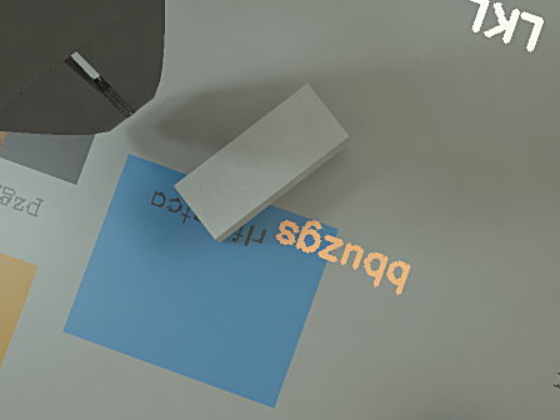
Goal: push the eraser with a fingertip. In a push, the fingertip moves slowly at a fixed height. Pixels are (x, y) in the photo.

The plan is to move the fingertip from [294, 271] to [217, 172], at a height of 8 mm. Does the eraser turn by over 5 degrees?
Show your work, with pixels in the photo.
In the photo, it goes mostly up.
The center of mass is at [262, 165].
The push's line passes left of the center of mass.
Pushing up, left of the center of mass, turns it clockwise.
Answer: Yes
